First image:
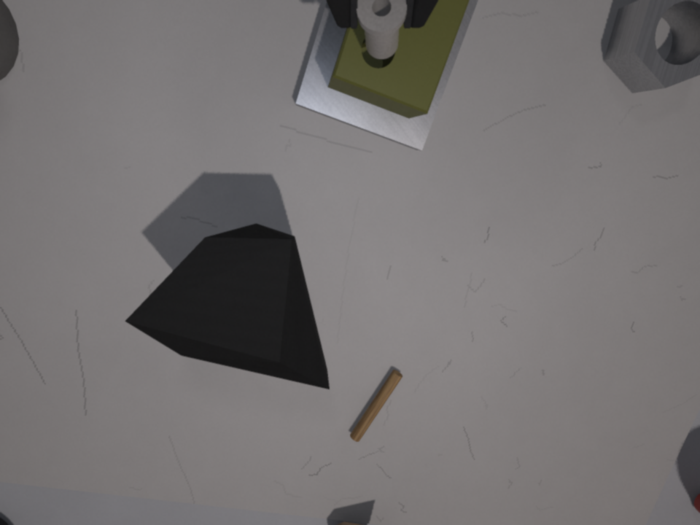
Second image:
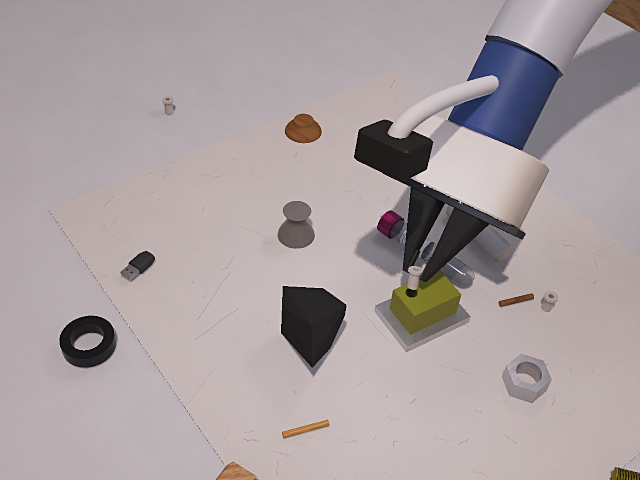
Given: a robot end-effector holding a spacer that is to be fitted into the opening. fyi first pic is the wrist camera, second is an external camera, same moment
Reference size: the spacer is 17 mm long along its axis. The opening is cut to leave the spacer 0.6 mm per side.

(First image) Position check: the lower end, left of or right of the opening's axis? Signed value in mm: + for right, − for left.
-0.2

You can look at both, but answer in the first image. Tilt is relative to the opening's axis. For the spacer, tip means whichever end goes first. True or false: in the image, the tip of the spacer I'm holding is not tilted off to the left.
True

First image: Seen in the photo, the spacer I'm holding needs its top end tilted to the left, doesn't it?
No

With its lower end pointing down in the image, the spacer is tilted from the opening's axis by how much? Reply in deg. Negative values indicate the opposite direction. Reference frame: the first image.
17

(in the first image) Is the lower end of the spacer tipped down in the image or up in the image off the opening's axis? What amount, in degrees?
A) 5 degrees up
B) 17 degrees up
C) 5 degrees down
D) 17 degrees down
D

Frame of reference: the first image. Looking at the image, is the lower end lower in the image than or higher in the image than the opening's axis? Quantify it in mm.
higher, 0.3 mm

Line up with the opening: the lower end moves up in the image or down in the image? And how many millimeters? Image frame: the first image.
down, 0.3 mm

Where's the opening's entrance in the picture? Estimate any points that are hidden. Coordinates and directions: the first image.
(378, 49)

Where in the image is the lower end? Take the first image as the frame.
(382, 43)

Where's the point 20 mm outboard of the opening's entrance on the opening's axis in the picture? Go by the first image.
(391, 33)

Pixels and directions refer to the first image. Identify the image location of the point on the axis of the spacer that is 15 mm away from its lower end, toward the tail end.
(381, 11)

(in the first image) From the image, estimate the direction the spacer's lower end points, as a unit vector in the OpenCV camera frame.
[0.08, 0.04, 1.00]

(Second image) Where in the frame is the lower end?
(412, 286)

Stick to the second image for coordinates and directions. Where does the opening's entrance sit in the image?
(411, 292)

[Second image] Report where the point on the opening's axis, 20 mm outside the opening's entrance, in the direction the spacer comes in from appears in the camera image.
(414, 277)

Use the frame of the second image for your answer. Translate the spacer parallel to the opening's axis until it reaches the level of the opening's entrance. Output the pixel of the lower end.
(411, 292)

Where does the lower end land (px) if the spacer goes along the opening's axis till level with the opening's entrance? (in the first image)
(377, 48)
